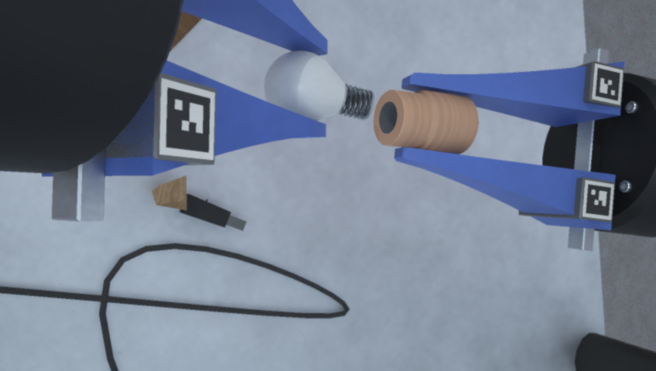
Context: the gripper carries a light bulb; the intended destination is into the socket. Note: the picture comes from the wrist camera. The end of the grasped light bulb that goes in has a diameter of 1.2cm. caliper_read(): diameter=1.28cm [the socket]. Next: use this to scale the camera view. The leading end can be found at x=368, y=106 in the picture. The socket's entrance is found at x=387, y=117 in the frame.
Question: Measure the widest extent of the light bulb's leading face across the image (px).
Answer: 30 px
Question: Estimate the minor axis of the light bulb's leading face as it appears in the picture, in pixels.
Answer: 10 px
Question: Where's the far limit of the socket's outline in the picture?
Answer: x=379, y=116
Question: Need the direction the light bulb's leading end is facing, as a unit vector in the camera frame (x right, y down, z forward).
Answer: [0.93, 0.19, 0.30]
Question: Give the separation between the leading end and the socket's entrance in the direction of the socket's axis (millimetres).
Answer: 9.6 mm
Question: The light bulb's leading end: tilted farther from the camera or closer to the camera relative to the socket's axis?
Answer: closer
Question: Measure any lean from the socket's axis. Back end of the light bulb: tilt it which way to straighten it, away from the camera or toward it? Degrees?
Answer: Toward the camera, 10°
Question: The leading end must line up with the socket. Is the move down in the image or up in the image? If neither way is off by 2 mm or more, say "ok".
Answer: down
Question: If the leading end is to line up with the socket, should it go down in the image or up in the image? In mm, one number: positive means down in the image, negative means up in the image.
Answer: 3.6
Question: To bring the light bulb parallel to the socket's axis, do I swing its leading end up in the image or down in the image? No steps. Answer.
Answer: up
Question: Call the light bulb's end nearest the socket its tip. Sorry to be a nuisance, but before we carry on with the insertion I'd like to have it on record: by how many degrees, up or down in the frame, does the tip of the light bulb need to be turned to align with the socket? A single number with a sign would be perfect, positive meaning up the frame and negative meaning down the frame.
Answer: +8°
